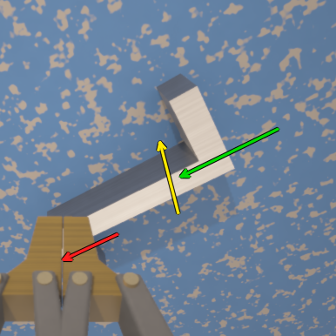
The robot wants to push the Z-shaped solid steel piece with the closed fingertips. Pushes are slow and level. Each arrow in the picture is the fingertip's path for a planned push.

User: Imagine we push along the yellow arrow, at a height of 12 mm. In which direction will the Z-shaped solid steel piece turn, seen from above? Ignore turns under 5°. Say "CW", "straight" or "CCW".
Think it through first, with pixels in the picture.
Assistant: The push goes from (178, 213) to (160, 142).
In the picture, it goes mostly up.
The center of mass is at (130, 192).
The push's line passes right of the center of mass.
Pushing up, right of the center of mass, turns it counterclockwise.
Answer: CCW
